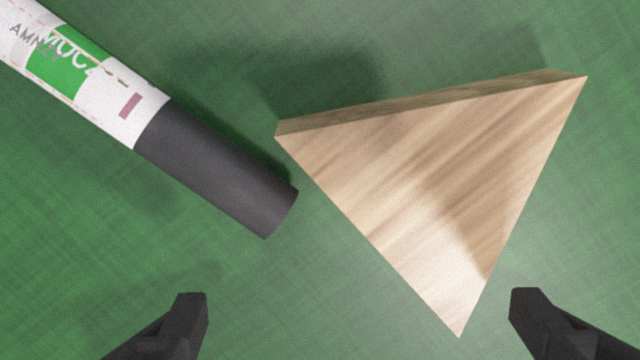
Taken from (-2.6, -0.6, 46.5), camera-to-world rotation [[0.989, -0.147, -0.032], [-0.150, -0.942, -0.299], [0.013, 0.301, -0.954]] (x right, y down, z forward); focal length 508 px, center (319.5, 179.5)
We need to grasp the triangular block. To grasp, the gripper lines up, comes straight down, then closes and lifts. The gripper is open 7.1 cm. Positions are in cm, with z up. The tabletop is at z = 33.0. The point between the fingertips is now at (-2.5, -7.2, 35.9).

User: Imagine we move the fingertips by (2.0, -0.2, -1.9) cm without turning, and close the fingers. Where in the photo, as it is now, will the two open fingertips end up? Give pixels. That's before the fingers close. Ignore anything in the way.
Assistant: (295, 266) and (556, 262)

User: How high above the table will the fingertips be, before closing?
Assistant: 1.0 cm

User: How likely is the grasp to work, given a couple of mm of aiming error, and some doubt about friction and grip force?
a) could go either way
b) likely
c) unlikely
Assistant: a
